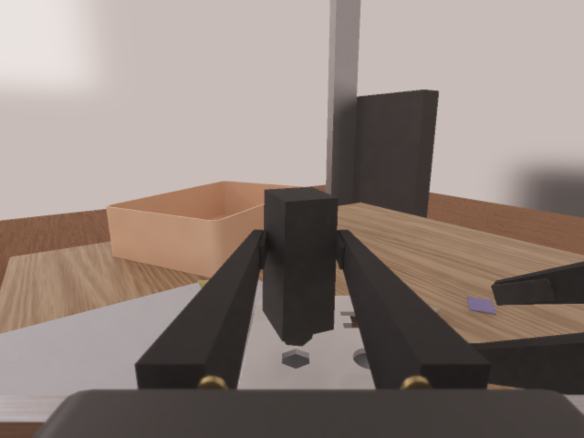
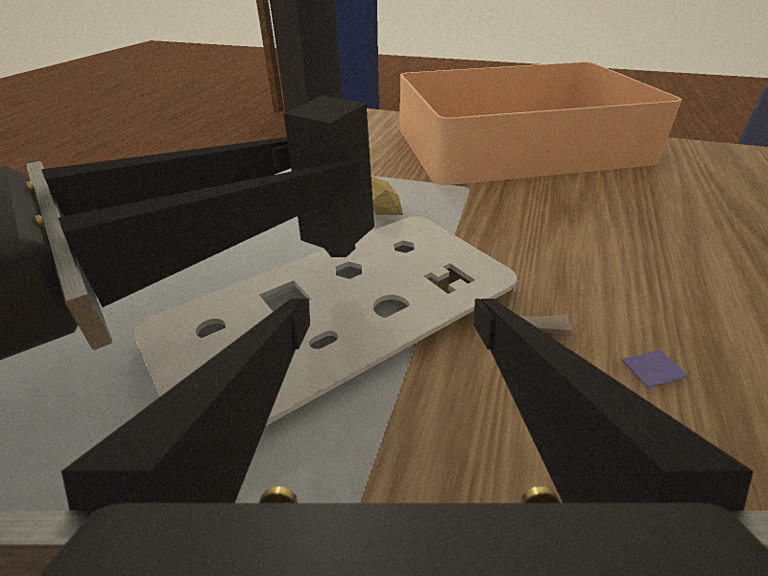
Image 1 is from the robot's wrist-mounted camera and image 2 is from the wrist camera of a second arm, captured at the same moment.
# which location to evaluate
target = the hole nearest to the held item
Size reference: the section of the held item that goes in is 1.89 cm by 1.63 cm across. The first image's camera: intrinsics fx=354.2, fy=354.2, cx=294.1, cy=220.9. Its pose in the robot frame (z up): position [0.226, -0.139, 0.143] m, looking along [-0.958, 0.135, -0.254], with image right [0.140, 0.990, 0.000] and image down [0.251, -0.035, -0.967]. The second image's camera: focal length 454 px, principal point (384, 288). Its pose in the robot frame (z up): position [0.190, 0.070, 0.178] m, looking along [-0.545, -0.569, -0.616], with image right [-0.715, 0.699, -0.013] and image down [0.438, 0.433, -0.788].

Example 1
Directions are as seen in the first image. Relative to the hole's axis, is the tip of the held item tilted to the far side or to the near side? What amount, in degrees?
Far side, 1°

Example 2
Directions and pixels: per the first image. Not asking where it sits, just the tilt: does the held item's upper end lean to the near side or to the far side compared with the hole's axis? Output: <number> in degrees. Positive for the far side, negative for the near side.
-1

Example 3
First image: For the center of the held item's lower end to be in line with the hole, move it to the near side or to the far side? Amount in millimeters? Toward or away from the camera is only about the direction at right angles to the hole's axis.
Far side, 5 mm

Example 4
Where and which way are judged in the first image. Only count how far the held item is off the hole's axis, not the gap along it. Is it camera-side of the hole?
Yes.

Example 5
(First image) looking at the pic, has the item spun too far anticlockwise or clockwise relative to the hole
anticlockwise

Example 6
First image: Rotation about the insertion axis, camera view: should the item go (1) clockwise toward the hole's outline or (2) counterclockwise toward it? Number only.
1

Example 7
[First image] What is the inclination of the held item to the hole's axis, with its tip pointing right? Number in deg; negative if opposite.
-1
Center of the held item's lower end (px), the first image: (296, 337)
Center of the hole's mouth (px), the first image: (295, 358)
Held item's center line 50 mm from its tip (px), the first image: (298, 254)
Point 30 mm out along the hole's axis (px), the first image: (295, 312)
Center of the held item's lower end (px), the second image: (339, 249)
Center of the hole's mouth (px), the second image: (348, 270)
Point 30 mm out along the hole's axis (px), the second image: (345, 228)
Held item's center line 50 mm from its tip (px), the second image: (332, 172)
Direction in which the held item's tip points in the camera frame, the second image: [0.02, 0.77, 0.64]
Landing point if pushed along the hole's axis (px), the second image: (341, 273)
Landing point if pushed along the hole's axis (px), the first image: (295, 363)

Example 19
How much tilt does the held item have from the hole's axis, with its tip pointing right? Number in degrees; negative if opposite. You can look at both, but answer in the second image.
1

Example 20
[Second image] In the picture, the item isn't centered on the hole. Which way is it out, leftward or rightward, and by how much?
Leftward, 4 mm

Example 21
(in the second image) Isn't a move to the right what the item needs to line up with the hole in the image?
Yes
